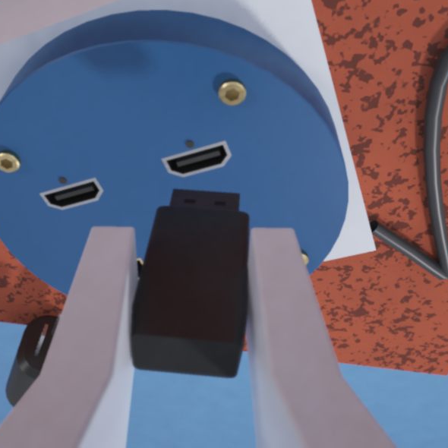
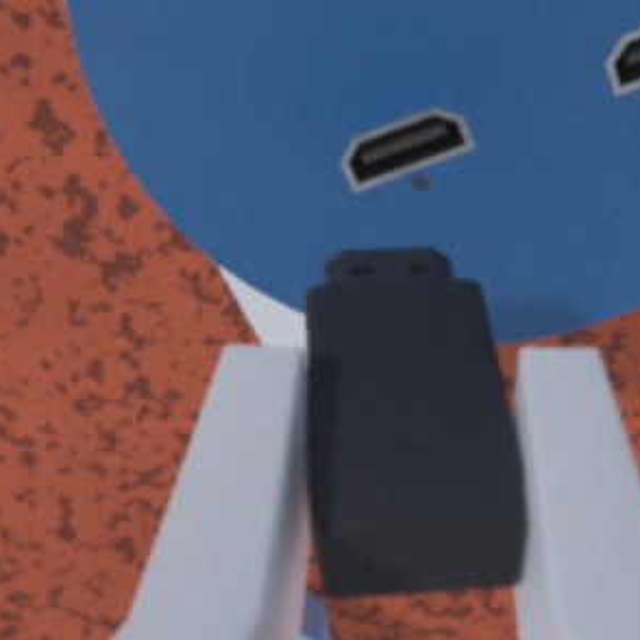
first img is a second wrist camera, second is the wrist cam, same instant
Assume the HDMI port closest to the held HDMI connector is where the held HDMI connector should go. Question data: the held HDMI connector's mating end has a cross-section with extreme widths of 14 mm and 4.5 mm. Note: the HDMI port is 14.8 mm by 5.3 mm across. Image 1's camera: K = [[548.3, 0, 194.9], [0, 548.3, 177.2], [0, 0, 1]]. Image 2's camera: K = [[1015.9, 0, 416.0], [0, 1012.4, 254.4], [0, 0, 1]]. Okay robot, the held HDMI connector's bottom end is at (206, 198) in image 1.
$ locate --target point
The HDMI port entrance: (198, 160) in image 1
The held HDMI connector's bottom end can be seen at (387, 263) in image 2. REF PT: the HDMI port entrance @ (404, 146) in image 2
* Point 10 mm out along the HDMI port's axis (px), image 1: (196, 187)
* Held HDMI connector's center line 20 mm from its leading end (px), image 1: (197, 263)
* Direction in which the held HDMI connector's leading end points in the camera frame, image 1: [0.10, -0.55, 0.83]
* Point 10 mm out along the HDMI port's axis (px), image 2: (407, 181)
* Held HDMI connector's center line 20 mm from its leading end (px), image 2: (402, 385)
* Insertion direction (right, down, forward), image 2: [-0.05, -0.50, 0.86]
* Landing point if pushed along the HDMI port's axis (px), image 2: (384, 184)
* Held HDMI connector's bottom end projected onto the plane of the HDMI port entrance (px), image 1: (209, 143)

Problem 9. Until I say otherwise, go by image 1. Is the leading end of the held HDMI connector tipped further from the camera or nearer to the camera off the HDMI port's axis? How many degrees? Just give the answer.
5° further

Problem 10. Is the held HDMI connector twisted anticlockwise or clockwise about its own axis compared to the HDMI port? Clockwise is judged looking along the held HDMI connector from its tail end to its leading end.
Clockwise

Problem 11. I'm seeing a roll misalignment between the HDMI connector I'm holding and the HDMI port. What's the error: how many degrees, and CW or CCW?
22° CW

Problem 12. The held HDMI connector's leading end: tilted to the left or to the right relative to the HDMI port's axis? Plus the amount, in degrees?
3° right

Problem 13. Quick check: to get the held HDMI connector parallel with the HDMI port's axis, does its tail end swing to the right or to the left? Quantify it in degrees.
3° right

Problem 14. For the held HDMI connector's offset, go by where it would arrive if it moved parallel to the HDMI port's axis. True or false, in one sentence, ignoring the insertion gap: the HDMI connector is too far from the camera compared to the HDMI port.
False, it is not too far from the camera.
